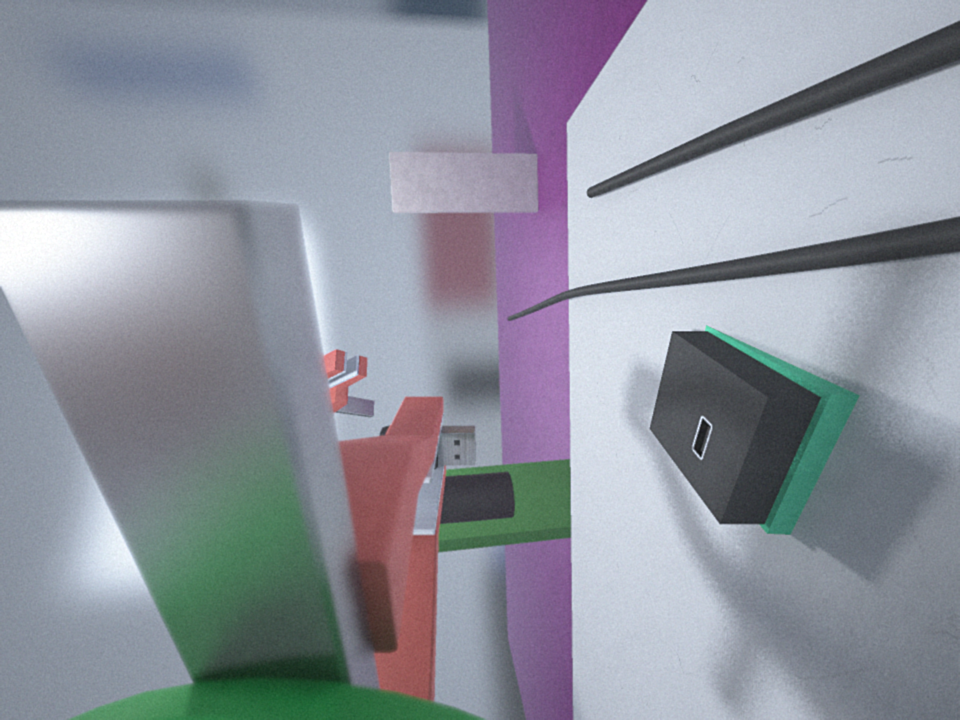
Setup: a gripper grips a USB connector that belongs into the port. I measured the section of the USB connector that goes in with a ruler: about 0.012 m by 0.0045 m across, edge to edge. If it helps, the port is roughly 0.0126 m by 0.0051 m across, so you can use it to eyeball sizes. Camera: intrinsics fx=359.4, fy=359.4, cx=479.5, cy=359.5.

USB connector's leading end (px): [475, 445]
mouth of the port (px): [701, 438]
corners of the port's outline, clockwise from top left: [702, 417], [711, 426], [701, 458], [692, 448]
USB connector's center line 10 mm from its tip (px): [443, 445]
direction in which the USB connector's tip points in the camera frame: [1.00, 0.00, 0.00]
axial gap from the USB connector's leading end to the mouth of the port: 73 mm
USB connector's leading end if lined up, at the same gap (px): [475, 438]
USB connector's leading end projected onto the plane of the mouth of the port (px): [709, 445]
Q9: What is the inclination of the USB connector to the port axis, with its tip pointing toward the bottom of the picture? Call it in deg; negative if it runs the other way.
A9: 0
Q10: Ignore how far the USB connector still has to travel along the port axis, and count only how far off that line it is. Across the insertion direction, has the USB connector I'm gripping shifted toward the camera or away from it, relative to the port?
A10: It has shifted toward the camera.
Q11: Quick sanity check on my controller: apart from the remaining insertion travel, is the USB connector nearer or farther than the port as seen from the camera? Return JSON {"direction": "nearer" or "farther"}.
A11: {"direction": "nearer"}
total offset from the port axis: 4 mm
